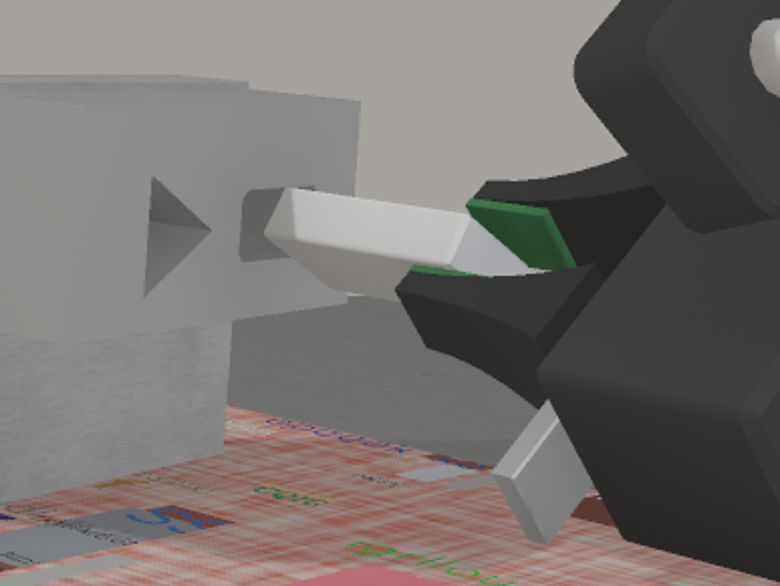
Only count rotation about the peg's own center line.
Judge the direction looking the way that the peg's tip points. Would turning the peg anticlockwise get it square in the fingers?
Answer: no
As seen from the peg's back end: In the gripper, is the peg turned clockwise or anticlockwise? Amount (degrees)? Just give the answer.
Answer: anticlockwise, 19°
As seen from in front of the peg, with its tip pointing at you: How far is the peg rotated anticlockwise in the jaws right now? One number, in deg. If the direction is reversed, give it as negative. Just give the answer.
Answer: -19
